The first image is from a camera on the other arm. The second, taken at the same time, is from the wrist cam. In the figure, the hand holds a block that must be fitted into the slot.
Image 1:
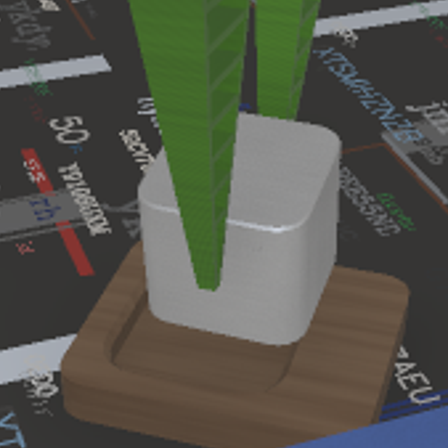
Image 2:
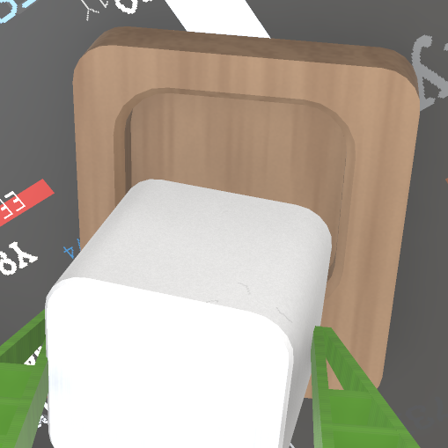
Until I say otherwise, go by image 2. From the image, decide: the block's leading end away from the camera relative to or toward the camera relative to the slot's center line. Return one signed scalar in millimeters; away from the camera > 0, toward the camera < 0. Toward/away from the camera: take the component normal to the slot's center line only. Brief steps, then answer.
Image 2: leading end at (221, 282), slot at (230, 204)
Image 1: leading end at (244, 280), slot at (210, 324)
Let g be the gap along the axis, d the offset away from image 2's camera, and s the offset to the right in image 2
s ≈ 2.7 mm
In image 2 it looks 16.4 mm out along the axis: 0.48 g + 0.88 d - 0.01 s = 16.4
In image 1 it looks 12.1 mm out along the axis: 0.78 g - 0.3 d + 0.54 s = 12.1
Solving: g = 17.2 mm, d = 9.3 mm
Answer: 9.3

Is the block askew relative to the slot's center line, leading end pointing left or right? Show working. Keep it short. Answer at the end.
Leading end at (221, 282)
30 mm back along its center line: (179, 366)
If it were straight, that would be at (198, 369)
The difference has a component of 19.0 px left
At about 5.41 px/mm, that's 19.0 / 5.41 = 3.5 mm
Its back end leans asin(3.5 / 30) = 7° that way, so its leading end points right
Answer: right

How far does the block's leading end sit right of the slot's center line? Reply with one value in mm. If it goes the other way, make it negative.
2.7

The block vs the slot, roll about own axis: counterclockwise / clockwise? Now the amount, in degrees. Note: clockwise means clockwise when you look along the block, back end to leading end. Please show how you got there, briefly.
Across its leading end, its midline runs from (126, 263) to (320, 302)
Matched to the slot, that would run from (126, 266) to (321, 299)
So it's rolled about 2° clockwise
Answer: clockwise, 2°

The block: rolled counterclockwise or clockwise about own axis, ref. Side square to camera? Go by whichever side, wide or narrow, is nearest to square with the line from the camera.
counterclockwise

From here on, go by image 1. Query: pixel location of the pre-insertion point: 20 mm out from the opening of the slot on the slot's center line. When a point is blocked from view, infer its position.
(209, 267)

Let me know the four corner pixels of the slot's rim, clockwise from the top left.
(157, 262), (313, 290), (270, 395), (99, 361)

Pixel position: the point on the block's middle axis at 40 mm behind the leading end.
(240, 164)

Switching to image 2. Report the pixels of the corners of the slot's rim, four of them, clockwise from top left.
(121, 92), (351, 112), (330, 306), (125, 285)

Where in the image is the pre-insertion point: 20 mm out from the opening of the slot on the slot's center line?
(217, 249)

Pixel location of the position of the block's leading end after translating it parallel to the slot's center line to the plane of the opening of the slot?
(232, 242)

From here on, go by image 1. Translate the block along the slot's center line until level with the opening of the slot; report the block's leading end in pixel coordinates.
(243, 329)

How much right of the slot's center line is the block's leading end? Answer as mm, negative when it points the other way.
9.5

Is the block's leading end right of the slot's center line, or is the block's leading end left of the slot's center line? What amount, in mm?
right, 9.5 mm

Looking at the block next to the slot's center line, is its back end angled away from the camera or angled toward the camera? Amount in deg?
toward, 7°

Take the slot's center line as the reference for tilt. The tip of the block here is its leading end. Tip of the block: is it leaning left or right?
Right.

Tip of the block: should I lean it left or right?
Left.
